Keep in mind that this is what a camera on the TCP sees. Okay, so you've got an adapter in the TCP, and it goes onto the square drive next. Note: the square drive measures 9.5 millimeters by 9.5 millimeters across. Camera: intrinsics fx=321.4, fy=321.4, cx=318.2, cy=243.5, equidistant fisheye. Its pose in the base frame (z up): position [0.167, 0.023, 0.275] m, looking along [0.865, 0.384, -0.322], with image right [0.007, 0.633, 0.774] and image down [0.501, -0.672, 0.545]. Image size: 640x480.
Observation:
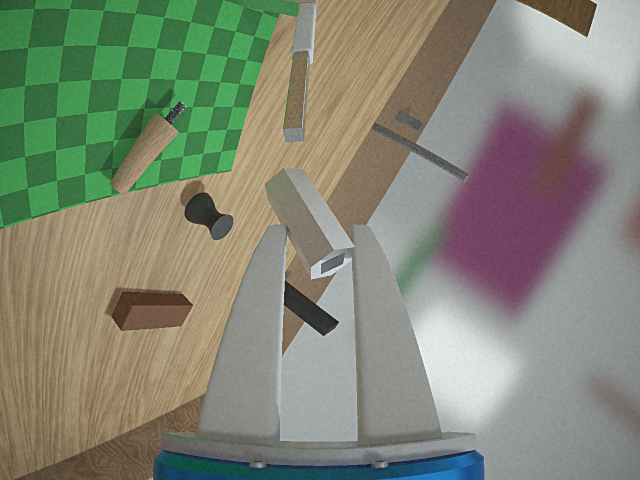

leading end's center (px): [285, 184]
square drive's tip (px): [293, 135]
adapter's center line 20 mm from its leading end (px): [304, 217]
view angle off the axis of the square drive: 46°
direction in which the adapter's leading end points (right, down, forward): [-0.46, -0.77, 0.44]
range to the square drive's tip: 15.8 cm
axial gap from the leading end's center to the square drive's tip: 27.4 mm
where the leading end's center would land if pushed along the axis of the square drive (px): [289, 138]
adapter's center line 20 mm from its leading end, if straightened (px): [281, 223]
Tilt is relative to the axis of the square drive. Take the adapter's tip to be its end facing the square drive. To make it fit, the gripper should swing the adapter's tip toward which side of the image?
Right
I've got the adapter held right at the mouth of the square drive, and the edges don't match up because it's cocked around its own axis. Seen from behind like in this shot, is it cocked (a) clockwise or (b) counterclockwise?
a
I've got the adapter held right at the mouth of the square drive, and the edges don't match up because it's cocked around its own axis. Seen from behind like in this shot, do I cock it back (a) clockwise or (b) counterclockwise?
b
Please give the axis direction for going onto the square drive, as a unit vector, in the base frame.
[-0.09, 0.78, -0.61]
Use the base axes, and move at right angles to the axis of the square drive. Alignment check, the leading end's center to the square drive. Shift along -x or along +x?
-x
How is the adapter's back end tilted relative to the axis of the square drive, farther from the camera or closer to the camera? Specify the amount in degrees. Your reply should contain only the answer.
9° closer
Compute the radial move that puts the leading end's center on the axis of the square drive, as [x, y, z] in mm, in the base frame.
[-2.6, 1.2, 2.0]
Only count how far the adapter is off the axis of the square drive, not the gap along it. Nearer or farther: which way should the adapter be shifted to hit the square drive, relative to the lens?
Nearer
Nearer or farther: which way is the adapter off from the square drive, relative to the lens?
Farther
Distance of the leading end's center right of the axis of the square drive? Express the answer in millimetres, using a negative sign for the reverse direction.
-1.9
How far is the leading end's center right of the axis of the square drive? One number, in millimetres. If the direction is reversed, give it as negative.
-1.9
